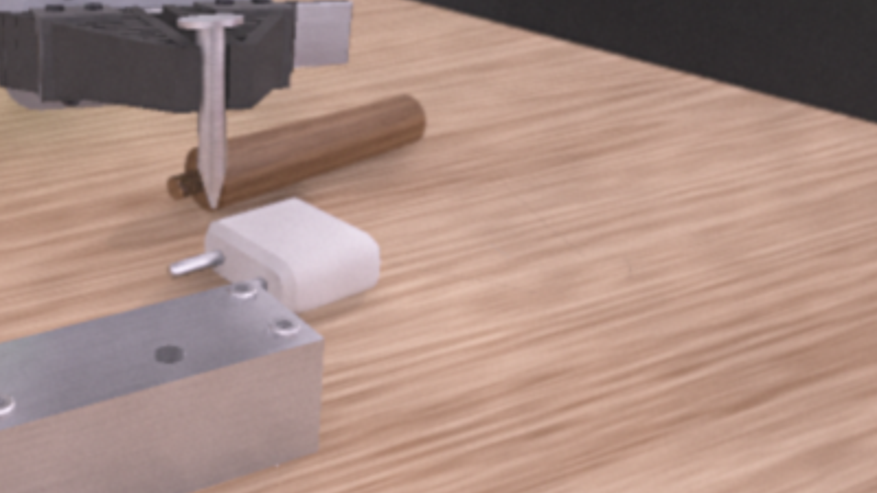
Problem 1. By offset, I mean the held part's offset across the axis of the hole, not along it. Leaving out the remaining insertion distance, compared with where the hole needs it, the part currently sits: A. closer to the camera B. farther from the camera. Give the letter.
B
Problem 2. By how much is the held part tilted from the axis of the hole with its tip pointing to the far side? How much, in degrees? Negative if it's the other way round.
-7
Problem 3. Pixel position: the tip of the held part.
(213, 207)
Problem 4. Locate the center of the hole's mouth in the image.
(169, 354)
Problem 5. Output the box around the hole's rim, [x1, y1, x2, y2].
[152, 345, 185, 363]
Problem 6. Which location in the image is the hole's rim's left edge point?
(152, 354)
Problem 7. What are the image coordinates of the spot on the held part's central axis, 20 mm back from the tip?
(211, 99)
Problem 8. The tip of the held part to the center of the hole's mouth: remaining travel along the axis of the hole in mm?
25.3 mm
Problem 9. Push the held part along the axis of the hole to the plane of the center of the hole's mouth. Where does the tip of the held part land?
(214, 325)
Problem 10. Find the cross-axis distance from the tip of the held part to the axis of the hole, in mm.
13.6
